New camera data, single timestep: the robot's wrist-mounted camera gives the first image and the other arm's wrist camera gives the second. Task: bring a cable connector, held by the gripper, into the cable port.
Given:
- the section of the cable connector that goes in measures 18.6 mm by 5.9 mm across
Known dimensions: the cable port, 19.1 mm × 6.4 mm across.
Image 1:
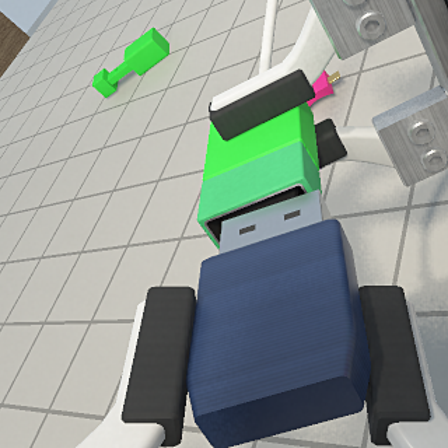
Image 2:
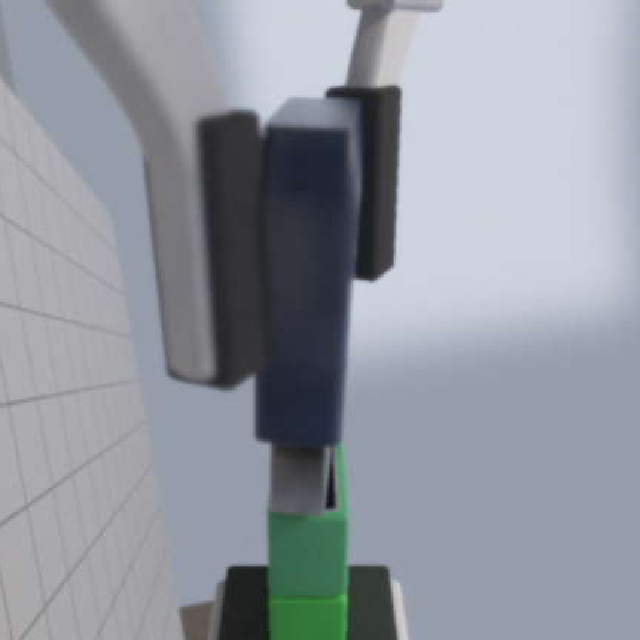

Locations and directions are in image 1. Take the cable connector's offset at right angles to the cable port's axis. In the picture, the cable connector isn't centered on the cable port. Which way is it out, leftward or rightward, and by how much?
Rightward, 3 mm
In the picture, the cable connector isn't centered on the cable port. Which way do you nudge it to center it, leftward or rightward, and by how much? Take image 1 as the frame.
Leftward, 3 mm
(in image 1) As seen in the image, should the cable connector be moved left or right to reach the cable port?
Left
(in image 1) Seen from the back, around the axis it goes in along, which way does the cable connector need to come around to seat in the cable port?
Counterclockwise
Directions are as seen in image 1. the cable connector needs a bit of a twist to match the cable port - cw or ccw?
ccw
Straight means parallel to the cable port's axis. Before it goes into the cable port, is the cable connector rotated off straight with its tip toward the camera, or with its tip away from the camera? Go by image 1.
It's rotated with its tip away from the camera.
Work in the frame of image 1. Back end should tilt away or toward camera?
away
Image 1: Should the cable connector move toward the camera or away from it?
away
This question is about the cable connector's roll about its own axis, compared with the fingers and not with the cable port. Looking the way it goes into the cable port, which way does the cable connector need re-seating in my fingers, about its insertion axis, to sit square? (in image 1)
Clockwise
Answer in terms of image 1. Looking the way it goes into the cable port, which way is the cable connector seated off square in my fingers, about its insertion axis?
Counterclockwise
